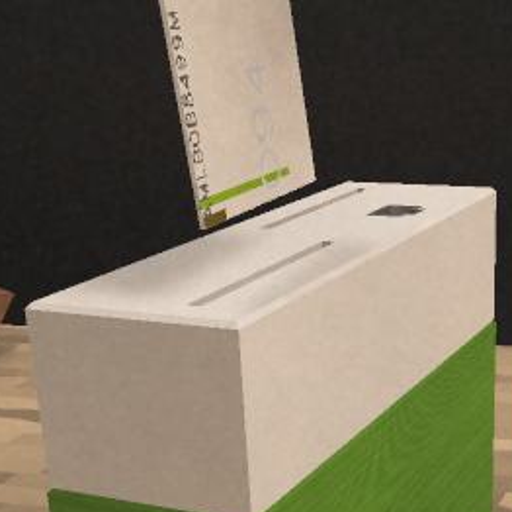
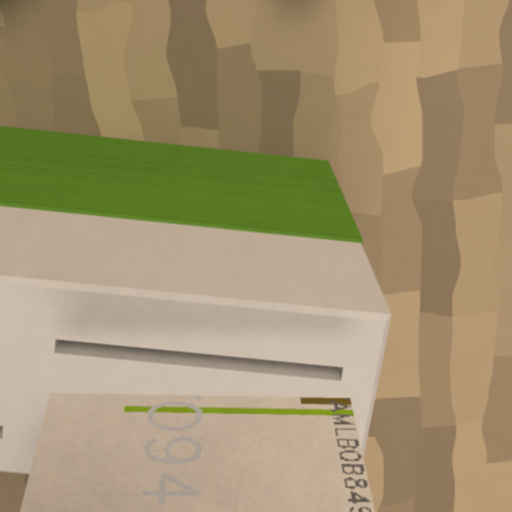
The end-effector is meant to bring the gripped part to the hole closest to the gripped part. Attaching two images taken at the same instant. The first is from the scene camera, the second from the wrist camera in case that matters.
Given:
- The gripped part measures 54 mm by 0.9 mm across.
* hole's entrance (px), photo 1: (267, 270)
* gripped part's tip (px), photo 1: (264, 202)
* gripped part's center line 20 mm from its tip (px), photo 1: (246, 93)
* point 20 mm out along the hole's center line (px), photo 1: (261, 165)
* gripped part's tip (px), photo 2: (200, 396)
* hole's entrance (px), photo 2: (199, 360)
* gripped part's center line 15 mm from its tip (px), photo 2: (199, 456)
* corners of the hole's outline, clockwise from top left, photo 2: (55, 339), (343, 367), (340, 380), (54, 353)
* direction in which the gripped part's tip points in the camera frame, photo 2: [0.01, -0.42, 0.91]
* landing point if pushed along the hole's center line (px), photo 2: (200, 359)
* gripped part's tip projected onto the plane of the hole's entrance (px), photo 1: (268, 270)

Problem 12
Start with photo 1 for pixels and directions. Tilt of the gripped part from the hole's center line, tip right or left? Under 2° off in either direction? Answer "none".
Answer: right

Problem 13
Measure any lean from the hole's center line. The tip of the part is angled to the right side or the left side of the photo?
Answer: It is angled to the right side.

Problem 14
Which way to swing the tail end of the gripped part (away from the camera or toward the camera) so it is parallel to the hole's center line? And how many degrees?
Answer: 3° toward

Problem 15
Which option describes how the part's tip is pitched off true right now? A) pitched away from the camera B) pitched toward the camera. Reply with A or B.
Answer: B

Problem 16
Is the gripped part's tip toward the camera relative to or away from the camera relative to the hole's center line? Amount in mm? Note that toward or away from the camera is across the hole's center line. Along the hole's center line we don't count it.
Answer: 0 mm

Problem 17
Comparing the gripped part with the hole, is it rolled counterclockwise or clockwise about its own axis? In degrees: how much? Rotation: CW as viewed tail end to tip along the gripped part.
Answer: 5° counterclockwise

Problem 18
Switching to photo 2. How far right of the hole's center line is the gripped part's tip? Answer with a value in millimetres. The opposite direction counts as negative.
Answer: 0

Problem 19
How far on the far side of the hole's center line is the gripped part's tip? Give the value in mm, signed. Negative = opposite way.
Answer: 0
